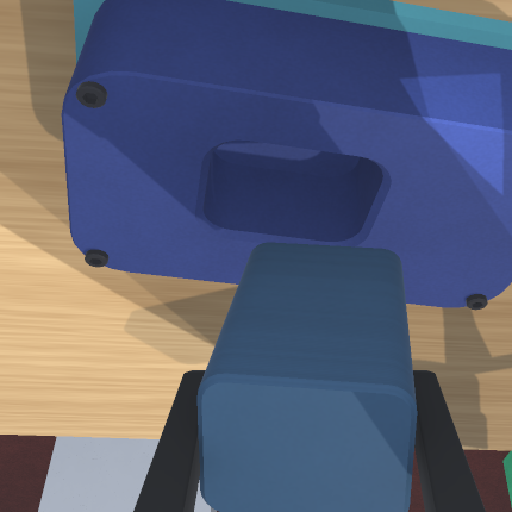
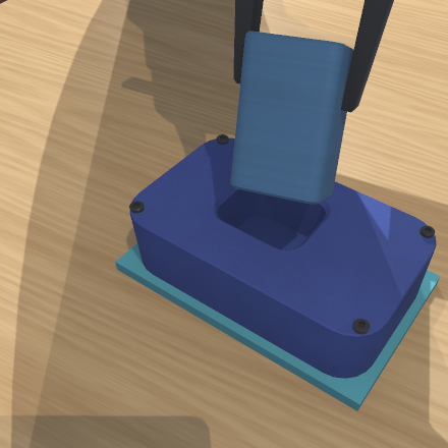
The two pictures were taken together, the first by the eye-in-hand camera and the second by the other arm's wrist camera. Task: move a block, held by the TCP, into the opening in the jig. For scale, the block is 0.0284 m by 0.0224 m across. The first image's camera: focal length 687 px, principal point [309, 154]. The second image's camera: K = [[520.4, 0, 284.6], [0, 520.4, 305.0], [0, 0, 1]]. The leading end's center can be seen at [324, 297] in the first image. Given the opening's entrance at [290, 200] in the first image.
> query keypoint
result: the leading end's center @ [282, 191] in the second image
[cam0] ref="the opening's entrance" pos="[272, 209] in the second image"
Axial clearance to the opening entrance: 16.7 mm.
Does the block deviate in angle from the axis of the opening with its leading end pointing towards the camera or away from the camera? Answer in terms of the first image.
Away

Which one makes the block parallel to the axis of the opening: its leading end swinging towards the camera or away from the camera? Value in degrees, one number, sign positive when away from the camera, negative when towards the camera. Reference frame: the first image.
-30
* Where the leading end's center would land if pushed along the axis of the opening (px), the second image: [280, 230]
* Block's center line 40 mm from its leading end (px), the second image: [302, 49]
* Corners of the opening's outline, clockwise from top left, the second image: [209, 211], [255, 170], [332, 206], [290, 252]
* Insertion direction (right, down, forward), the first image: [0.00, -0.73, 0.69]
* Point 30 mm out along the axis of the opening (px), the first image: [287, 340]

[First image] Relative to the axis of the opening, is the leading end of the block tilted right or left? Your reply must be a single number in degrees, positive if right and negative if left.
5

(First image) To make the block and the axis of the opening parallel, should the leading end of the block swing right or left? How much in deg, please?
Left, 5°
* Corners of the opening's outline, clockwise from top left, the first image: [213, 141], [391, 166], [355, 250], [199, 231]
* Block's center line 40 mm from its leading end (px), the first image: [305, 444]
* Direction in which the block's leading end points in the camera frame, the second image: [-0.14, 0.91, 0.38]

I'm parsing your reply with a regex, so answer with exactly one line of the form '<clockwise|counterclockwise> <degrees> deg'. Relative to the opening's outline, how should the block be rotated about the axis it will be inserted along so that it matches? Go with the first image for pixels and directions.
clockwise 12 deg

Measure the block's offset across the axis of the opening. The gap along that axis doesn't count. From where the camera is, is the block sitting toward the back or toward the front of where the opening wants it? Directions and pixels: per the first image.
back

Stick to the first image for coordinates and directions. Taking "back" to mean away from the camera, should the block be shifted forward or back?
forward
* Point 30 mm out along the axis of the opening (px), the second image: [274, 134]

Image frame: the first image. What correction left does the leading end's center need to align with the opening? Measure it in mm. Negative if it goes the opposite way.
6.6

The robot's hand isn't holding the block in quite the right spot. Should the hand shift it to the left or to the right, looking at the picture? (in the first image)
It should shift it to the left.
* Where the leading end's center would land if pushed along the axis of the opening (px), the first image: [323, 227]
